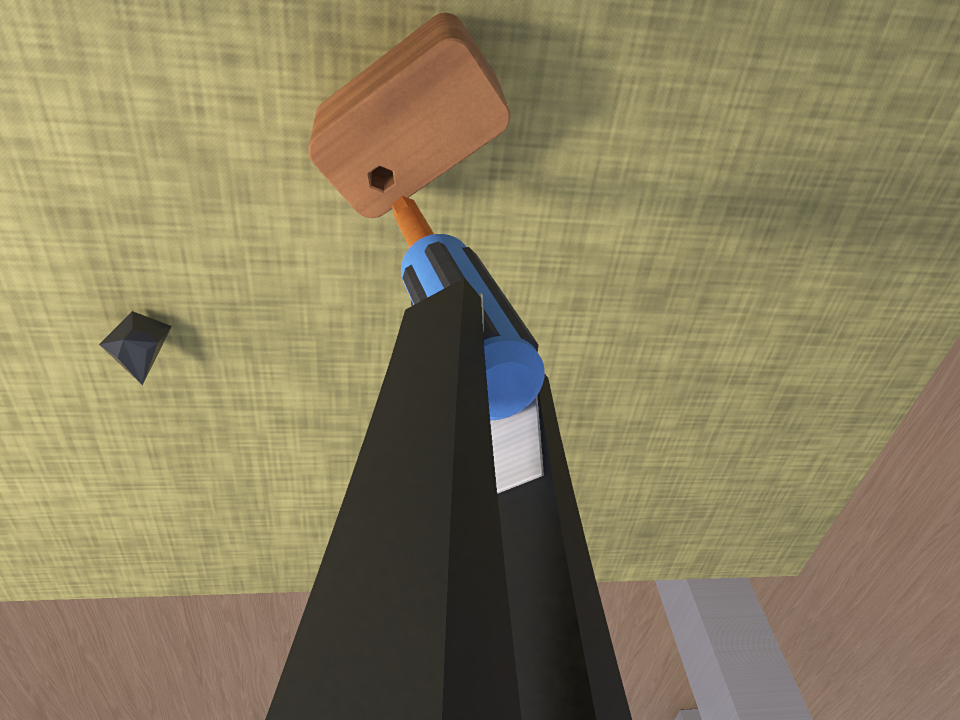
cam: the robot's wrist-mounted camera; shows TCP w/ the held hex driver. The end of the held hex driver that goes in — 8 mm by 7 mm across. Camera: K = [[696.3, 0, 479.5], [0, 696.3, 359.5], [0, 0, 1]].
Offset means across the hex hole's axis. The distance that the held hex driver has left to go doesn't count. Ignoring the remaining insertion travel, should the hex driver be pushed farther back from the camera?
No.
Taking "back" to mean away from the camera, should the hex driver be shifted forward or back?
forward
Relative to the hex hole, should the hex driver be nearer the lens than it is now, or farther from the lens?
Nearer
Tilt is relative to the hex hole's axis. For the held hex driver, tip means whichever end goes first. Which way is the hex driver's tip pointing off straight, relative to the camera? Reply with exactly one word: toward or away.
away
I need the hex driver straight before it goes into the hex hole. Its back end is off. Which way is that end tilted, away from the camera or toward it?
Toward the camera.
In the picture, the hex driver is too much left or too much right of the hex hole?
Too much right
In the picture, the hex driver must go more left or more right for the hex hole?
More left
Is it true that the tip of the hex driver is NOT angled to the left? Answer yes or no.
no
